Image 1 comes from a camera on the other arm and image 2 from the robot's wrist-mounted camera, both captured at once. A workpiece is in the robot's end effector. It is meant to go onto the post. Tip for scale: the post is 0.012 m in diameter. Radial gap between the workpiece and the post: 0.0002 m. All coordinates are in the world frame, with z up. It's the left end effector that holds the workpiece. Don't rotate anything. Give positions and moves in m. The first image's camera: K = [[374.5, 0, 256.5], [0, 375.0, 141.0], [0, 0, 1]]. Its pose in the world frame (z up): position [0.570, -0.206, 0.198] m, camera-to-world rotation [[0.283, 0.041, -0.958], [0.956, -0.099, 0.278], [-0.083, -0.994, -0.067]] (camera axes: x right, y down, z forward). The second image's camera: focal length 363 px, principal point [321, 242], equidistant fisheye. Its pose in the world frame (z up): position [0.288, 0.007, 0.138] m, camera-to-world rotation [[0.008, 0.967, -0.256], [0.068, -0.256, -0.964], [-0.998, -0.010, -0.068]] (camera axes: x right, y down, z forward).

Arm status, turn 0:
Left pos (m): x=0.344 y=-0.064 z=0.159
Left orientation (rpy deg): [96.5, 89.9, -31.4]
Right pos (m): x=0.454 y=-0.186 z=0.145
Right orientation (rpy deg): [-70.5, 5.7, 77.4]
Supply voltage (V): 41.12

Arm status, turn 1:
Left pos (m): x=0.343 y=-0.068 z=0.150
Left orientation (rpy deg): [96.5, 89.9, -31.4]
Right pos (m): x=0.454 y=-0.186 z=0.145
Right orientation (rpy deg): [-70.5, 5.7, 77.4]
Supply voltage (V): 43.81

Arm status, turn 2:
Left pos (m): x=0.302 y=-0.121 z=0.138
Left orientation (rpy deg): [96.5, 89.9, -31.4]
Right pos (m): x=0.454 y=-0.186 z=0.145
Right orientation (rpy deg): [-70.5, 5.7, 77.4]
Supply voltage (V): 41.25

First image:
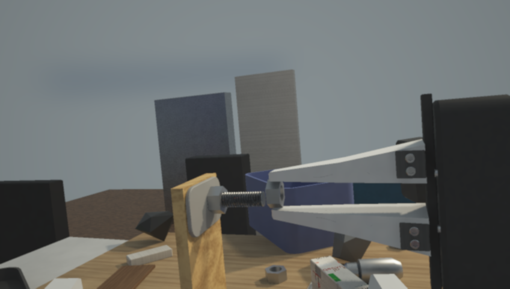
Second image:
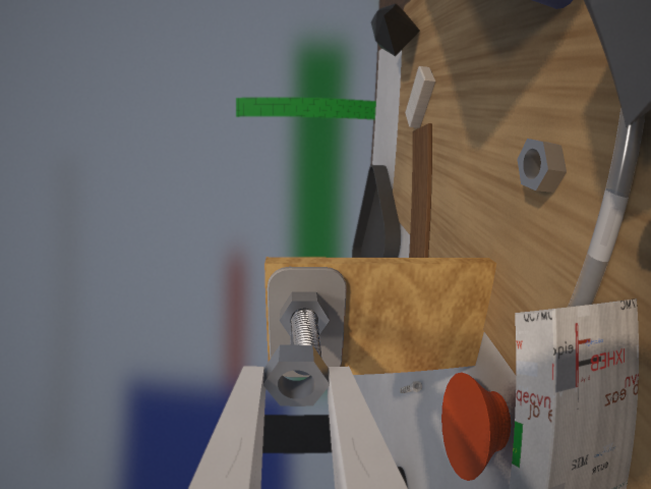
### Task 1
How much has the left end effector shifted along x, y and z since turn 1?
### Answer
x=-0.041 y=-0.053 z=-0.012
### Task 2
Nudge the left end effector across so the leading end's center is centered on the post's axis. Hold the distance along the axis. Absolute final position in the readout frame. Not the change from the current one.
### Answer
x=0.303 y=-0.122 z=0.134
